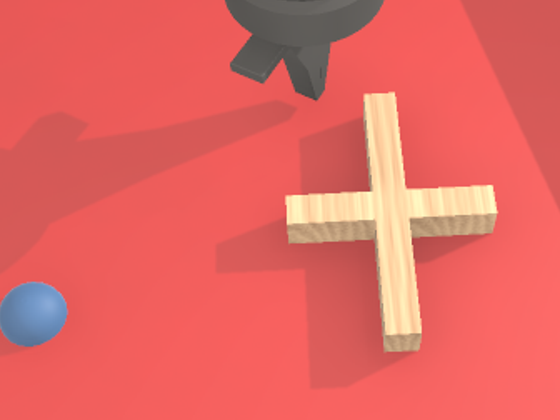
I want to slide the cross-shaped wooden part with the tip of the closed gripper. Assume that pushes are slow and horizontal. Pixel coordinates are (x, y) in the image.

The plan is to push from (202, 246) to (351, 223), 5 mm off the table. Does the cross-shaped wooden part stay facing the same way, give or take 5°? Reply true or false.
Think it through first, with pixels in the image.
In the image, it goes mostly right.
The center of mass is at (389, 214). Projected to the push's height, it's at (389, 219).
The push's line passes through the center of mass.
Pushing right, through the center of mass, slides it with almost no turn.
Answer: true
